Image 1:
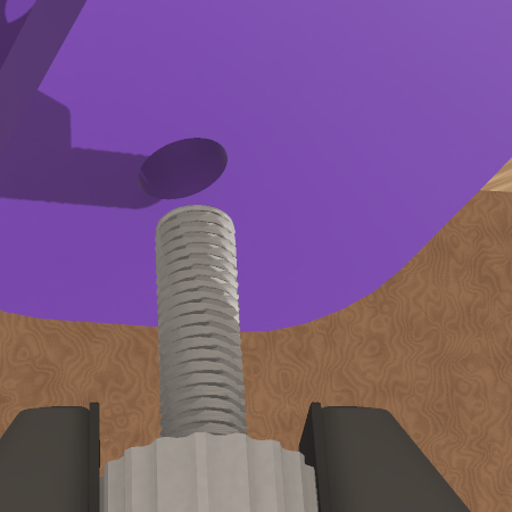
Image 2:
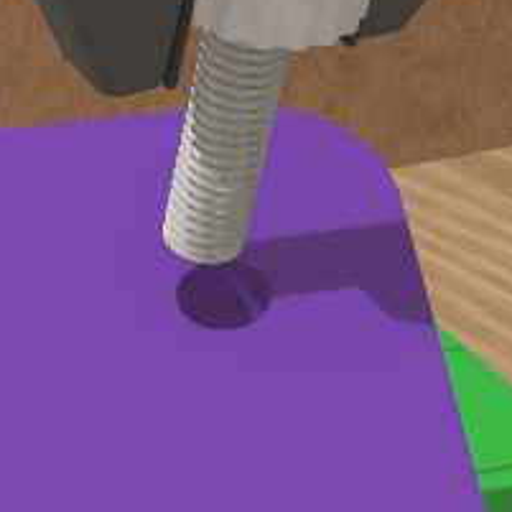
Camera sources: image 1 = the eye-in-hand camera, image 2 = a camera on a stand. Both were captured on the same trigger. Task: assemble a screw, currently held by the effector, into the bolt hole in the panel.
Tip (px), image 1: [194, 227]
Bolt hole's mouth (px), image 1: [182, 169]
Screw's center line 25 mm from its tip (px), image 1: [204, 452]
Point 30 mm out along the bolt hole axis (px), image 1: [271, 431]
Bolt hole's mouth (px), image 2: [223, 294]
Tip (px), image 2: [202, 239]
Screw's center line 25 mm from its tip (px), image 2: [252, 17]
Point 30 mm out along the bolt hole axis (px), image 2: [219, 52]
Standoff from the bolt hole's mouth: 4.8 mm
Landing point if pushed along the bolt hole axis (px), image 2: [203, 274]
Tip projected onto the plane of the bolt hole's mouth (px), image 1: [182, 190]
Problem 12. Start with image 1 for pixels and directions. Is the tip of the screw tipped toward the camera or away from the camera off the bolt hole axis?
Away
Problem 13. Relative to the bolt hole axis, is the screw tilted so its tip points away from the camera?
Yes
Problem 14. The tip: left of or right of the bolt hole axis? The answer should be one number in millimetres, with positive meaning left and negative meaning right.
0.7
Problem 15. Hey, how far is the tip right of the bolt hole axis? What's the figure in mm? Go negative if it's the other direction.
-0.7
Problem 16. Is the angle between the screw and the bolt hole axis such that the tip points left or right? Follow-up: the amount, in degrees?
Right, 13 deg
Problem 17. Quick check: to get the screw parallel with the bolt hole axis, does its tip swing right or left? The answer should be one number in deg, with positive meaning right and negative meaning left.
-13
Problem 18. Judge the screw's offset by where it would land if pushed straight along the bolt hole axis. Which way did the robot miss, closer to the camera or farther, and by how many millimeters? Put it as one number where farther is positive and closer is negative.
+3.2 mm
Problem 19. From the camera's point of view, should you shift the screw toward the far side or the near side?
The near side
